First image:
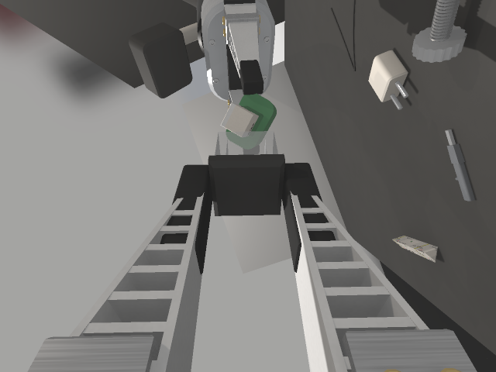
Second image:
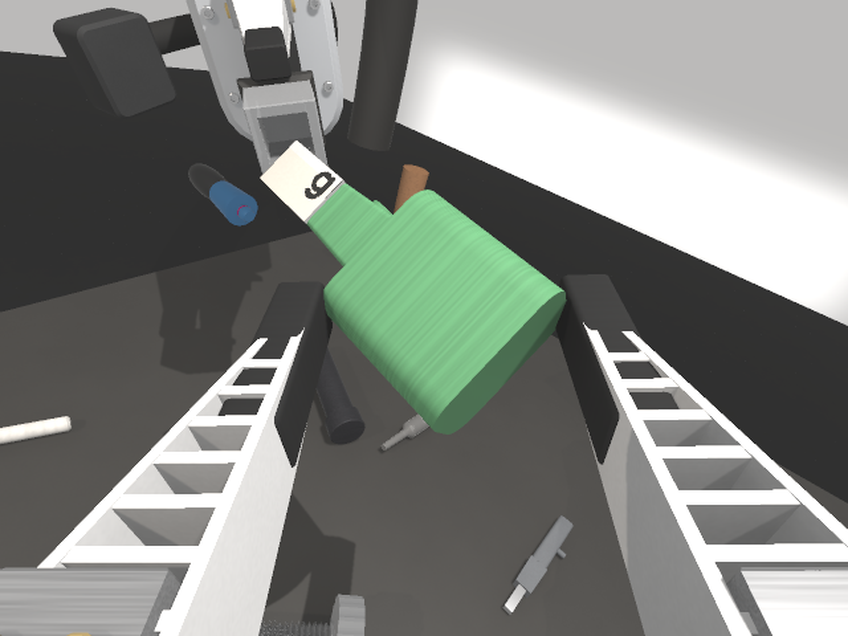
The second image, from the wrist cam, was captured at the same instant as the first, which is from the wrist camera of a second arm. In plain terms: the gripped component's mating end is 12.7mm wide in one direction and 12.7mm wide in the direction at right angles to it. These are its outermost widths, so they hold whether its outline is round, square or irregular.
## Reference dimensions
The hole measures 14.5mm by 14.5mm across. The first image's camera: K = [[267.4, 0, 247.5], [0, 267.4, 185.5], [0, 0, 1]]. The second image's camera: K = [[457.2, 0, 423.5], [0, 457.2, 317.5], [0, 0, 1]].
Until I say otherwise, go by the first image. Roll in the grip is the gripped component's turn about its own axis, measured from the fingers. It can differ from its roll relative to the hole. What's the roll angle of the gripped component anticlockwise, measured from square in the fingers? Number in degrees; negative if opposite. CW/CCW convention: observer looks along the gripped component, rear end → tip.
20
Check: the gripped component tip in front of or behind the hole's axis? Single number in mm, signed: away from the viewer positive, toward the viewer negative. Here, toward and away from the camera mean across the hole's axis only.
0.2
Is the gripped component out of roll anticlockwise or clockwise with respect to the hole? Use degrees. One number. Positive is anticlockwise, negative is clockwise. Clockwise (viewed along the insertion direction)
27
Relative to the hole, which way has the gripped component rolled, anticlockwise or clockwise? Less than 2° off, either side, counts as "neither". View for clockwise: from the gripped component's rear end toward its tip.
Anticlockwise
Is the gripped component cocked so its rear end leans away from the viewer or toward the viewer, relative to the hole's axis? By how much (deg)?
26° away
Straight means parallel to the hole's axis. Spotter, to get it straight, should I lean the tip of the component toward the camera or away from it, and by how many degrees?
Away from the camera, 26°
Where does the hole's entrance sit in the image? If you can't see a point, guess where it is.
x=246, y=154
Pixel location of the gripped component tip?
x=236, y=120
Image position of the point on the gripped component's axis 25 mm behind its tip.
x=245, y=120
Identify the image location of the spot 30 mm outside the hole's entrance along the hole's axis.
x=245, y=121
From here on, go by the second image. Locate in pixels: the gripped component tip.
x=291, y=173
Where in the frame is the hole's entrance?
x=288, y=138
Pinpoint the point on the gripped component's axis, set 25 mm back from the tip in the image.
x=350, y=227
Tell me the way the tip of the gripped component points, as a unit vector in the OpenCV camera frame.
[-0.66, -0.63, 0.41]
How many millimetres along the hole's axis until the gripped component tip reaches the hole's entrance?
32.1 mm
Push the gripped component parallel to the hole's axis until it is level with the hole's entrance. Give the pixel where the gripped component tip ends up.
x=284, y=124
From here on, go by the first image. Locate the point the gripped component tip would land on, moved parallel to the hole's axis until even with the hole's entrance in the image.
x=235, y=154
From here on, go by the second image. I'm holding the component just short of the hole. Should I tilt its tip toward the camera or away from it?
Away from the camera.
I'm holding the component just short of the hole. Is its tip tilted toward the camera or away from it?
Toward the camera.
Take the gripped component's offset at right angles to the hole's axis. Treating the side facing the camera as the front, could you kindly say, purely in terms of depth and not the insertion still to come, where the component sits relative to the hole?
In front of it
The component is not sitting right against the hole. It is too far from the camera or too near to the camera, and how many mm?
Too near to the camera, by 4.4 mm.
